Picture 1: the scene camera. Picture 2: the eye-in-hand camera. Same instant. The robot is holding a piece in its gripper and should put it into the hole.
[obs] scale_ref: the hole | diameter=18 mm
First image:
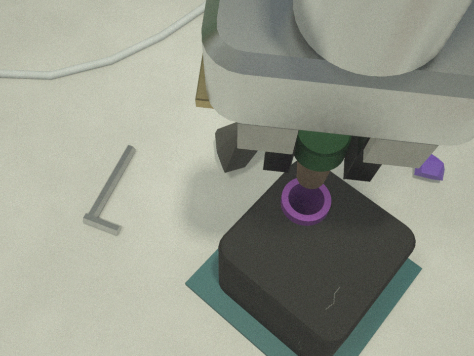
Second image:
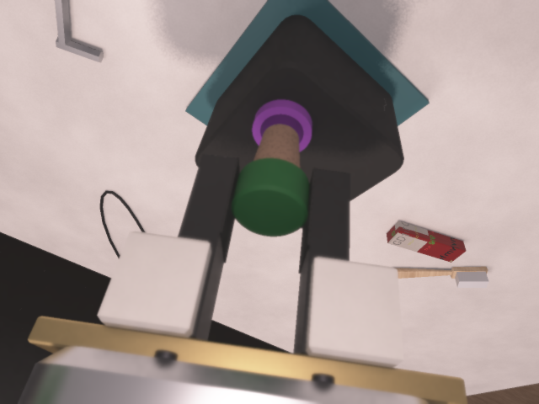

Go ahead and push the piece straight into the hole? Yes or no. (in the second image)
No. Shift the piece 5.8 mm farther from the camera. Then guide it straight in.
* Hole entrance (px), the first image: [306, 198]
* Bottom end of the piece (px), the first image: [310, 176]
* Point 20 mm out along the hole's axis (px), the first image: [312, 178]
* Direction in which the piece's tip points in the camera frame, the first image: [-0.03, 0.49, 0.87]
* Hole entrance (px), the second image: [281, 132]
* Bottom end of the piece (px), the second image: [280, 139]
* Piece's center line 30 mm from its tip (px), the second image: [271, 195]
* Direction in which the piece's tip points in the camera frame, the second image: [0.12, -0.73, 0.68]
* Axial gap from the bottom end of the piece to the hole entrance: 12.0 mm
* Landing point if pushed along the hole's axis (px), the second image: [283, 121]
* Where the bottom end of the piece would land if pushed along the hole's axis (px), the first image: [307, 188]
